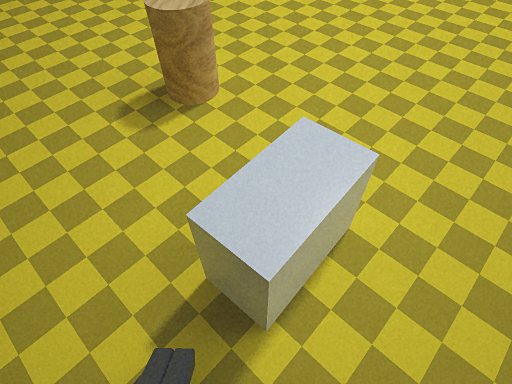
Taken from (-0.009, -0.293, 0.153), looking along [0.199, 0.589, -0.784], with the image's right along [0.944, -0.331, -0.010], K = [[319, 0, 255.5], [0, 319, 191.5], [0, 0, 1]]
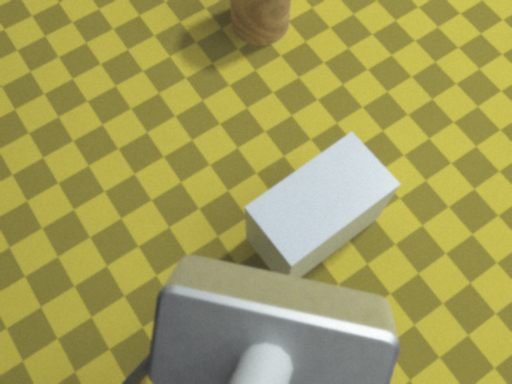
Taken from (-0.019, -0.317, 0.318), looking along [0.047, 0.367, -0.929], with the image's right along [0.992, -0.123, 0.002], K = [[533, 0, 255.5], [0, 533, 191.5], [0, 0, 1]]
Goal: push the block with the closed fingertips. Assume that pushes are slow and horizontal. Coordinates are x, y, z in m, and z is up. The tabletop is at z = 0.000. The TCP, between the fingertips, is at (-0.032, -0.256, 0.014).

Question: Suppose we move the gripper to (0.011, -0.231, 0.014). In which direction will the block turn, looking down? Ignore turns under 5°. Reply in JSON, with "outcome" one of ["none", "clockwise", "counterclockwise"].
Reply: {"outcome": "none"}
